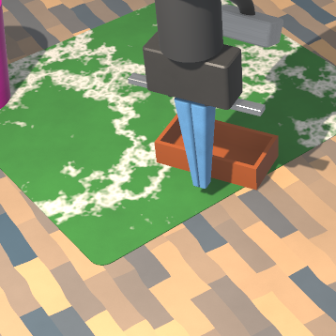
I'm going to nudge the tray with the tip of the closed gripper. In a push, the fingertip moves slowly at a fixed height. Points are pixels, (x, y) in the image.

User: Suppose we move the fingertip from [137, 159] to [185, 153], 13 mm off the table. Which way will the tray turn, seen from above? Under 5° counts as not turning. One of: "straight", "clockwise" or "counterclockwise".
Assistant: clockwise
